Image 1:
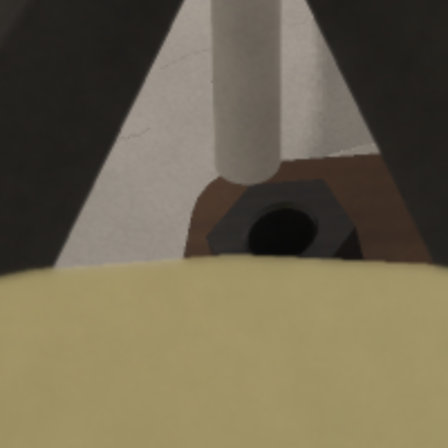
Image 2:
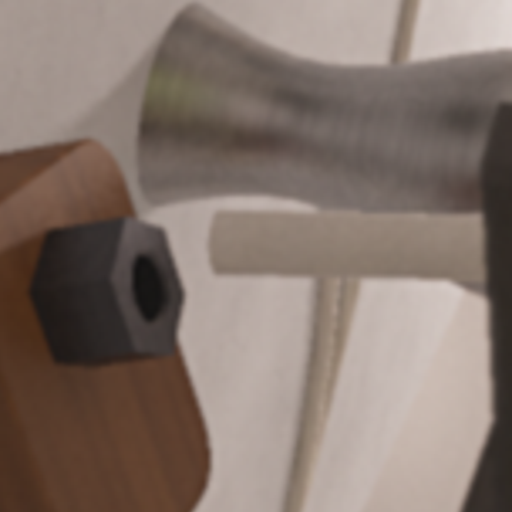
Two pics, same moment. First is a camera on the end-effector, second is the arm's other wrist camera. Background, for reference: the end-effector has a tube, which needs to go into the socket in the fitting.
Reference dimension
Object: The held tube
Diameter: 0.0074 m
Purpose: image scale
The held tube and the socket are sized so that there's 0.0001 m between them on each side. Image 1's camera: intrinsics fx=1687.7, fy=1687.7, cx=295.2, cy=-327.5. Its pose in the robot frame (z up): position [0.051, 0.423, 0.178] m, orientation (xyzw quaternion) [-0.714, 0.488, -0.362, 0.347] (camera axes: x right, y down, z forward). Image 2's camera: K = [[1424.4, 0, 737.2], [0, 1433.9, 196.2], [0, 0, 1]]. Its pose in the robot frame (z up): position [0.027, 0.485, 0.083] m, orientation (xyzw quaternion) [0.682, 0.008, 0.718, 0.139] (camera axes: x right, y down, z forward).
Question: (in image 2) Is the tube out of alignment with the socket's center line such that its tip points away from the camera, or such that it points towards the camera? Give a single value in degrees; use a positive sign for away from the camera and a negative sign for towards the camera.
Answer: -6

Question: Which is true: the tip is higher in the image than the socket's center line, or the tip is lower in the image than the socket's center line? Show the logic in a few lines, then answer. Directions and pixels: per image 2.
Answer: Tip at (218, 242), socket at (150, 287)
Gap along the axis ≈ 7.2 mm
Pushed straight in, it lands at (156, 252)
Its miss has a component of 33.8 px up in the image
Scale that way ≈ 9.0 px/mm
Offset = 33.8 / 9.0 = 3.8 mm
=> higher

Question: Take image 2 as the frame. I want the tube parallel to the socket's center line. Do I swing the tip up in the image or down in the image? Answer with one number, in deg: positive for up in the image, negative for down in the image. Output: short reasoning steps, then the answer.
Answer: Tip at (218, 242)
20 mm back along its center line: (398, 246)
If it were straight, that would be at (391, 215)
The difference has a component of 32.2 px down in the image
At about 8.97 px/mm, that's 32.2 / 8.97 = 3.6 mm
Its rear end leans asin(3.6 / 20) = 10° that way, so its tip points up in the image
=> -10

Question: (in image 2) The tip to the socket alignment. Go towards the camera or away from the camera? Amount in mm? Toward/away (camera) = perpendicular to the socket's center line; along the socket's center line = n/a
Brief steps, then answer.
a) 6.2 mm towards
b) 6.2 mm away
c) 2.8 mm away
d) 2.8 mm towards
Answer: Image 2: tip at (218, 242), socket at (150, 287)
Image 1: tip at (247, 160), socket at (280, 231)
Let g be the gap along the axis, d the offset away from image 2's camera, and s the offset downward in image 2
s ≈ -3.8 mm
In image 2 it looks 7.7 mm out along the axis: 0.9 g + 0.44 d + 0.01 s = 7.7
In image 1 it looks -1.3 mm across the axis (right is positive): 0.61 d + 0.79 s = -1.3
Solving: g = 7.2 mm, d = 2.8 mm
=> d
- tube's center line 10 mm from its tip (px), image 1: (246, 90)
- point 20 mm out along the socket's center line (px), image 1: (241, 96)
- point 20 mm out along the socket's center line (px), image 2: (325, 260)
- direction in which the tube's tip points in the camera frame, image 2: [-1.00, -0.03, -0.04]
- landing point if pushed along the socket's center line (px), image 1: (260, 207)
